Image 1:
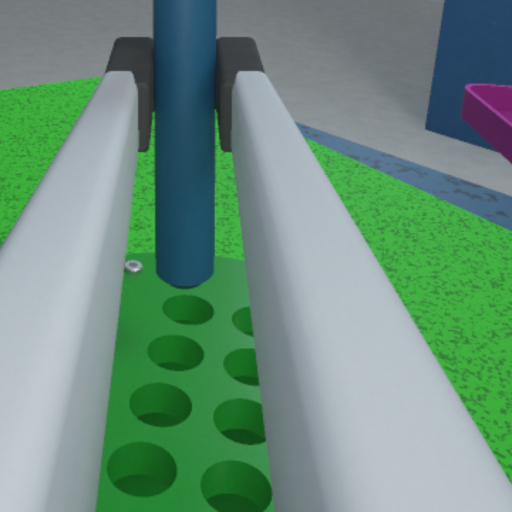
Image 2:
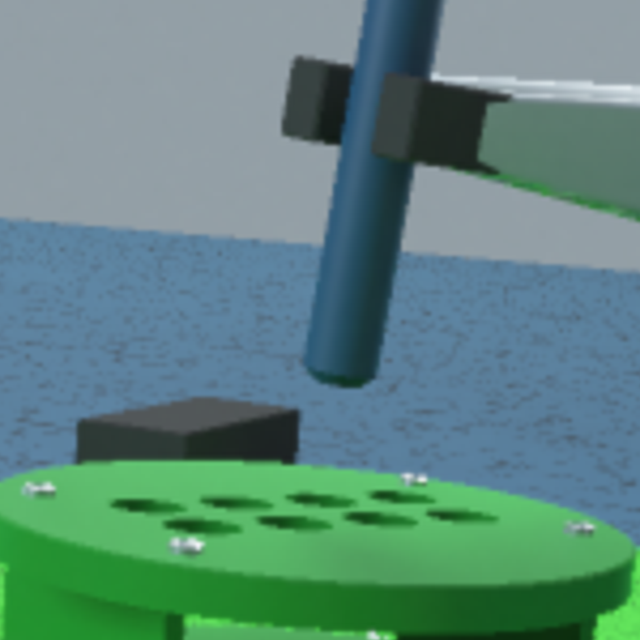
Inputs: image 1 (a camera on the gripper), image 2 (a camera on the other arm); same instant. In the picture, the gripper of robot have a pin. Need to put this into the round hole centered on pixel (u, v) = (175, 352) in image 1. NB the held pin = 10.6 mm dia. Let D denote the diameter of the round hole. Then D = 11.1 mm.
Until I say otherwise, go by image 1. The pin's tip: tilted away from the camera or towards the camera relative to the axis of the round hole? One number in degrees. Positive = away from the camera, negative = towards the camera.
3
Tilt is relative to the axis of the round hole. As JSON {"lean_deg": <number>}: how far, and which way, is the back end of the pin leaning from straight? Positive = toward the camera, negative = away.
{"lean_deg": 3}
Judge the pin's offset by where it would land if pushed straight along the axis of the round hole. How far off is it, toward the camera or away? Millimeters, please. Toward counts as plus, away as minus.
+6.2 mm
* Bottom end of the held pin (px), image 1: [184, 278]
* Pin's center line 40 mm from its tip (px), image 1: [184, 67]
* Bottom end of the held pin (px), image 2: [337, 383]
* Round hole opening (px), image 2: [294, 522]
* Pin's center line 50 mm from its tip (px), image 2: [401, 23]
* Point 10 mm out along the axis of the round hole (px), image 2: [299, 451]
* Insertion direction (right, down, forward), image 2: [-0.09, 0.99, 0.15]
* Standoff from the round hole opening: 1.94 cm
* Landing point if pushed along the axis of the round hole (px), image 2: [325, 519]
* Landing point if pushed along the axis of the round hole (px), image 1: [175, 373]
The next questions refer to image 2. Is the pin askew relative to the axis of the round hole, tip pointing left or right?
Left
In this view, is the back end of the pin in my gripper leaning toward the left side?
No
